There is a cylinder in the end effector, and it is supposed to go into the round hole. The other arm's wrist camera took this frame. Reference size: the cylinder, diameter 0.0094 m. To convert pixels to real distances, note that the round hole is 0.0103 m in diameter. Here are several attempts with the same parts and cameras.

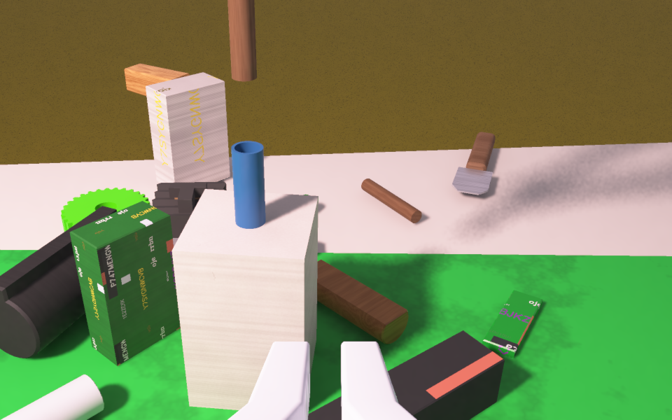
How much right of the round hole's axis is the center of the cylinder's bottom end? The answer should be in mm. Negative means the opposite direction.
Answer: 0.0
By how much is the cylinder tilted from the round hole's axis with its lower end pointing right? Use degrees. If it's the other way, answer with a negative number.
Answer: 0
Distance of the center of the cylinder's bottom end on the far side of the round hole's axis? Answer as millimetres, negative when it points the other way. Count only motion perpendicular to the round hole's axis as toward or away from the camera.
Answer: 0.0
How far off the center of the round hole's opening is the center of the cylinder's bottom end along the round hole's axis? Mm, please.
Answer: 28.8 mm

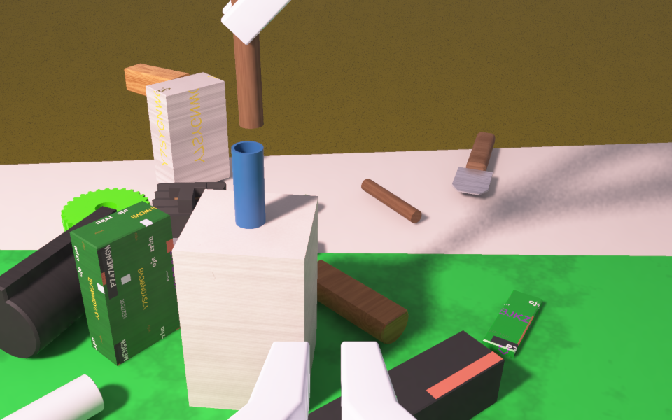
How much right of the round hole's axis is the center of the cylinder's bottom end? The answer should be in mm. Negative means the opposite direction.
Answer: 2.0
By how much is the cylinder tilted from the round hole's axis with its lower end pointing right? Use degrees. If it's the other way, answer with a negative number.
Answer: 1
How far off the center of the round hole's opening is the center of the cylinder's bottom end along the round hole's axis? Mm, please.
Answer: 9.7 mm

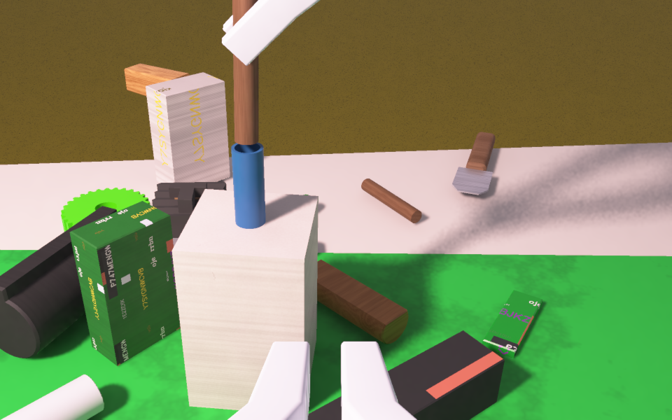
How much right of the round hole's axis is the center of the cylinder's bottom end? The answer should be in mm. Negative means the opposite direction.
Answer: -0.2
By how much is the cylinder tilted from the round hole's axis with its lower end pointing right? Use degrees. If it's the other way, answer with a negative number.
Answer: -2
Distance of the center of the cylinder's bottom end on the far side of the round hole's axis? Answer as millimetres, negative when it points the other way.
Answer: 0.1
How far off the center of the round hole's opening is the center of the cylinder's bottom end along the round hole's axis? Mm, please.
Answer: 3.0 mm
